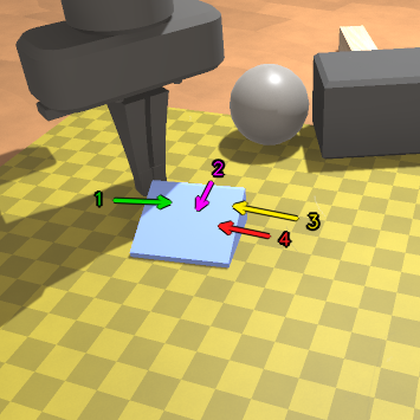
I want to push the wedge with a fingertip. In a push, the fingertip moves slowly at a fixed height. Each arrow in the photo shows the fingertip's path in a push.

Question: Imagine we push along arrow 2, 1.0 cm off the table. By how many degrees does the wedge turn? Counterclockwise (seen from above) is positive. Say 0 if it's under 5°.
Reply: 0
